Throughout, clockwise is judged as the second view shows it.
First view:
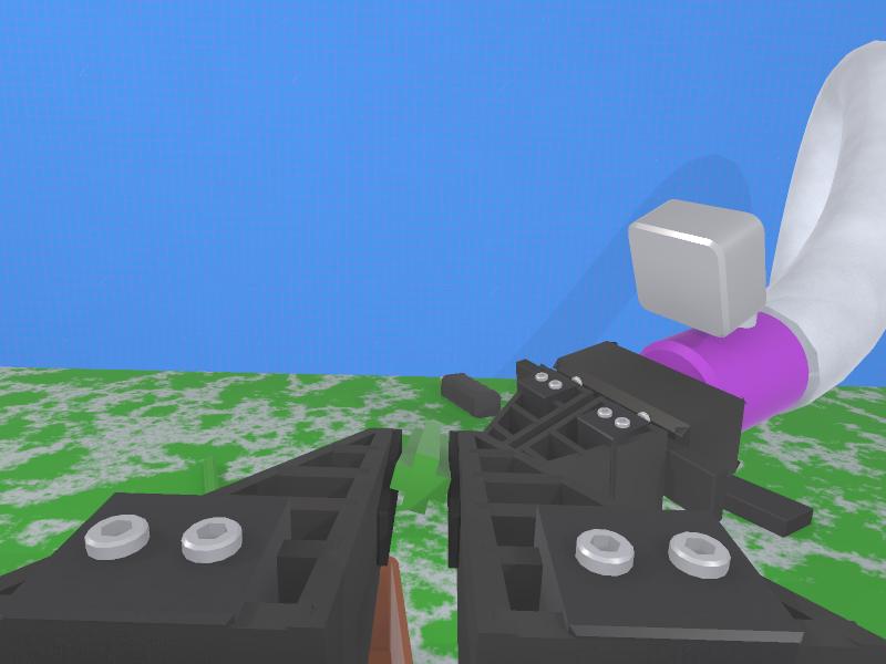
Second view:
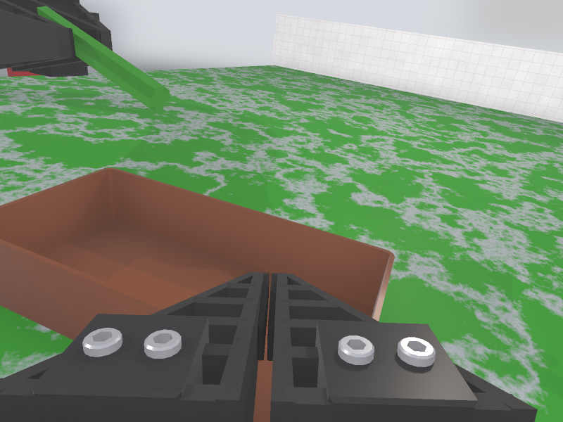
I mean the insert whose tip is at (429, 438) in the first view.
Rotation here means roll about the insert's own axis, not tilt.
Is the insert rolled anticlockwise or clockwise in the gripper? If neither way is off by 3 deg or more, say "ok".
anticlockwise
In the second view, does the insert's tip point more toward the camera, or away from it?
toward
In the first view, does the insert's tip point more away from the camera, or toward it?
away
